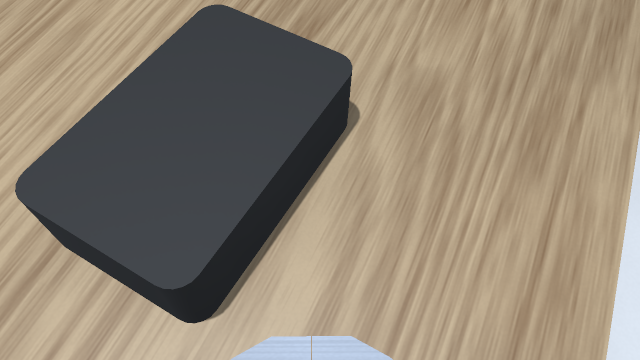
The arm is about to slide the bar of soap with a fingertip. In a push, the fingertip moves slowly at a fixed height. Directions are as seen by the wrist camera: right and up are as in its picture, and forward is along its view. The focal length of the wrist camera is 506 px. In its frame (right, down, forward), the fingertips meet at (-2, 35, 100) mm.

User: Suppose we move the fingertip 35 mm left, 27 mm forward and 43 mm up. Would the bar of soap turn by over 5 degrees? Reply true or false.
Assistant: true
